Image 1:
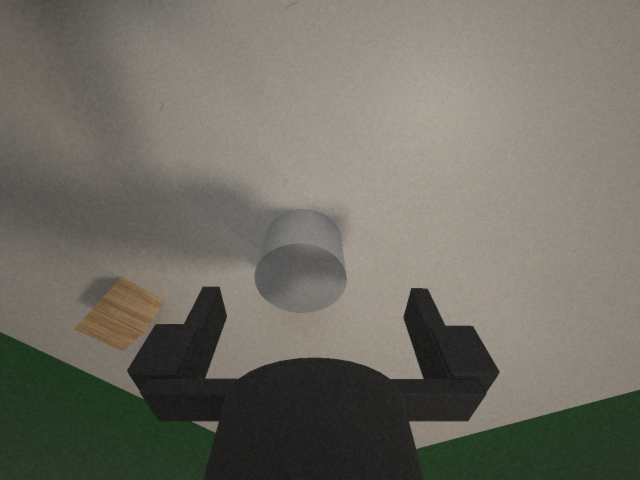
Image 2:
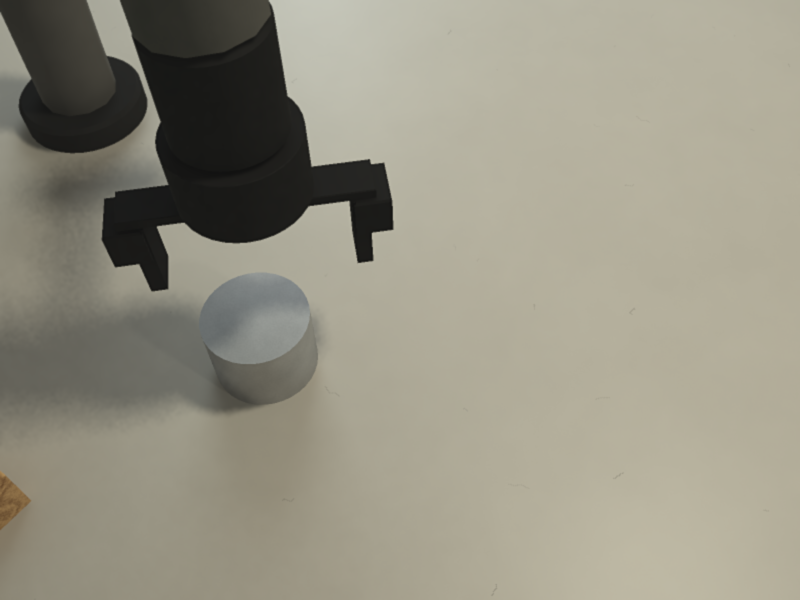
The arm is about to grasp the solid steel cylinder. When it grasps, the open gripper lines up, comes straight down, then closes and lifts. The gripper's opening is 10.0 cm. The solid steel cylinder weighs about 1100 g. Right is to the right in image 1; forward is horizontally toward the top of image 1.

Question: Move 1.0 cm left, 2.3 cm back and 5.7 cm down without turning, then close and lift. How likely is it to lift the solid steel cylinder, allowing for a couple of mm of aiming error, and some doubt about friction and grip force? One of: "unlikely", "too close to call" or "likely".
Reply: likely

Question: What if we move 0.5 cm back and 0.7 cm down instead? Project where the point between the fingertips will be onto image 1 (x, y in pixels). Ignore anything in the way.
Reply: (315, 299)

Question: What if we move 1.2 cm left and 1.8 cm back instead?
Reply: (295, 325)

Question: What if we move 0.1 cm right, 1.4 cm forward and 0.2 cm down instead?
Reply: (317, 281)

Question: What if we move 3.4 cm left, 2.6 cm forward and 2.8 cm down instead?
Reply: (256, 235)
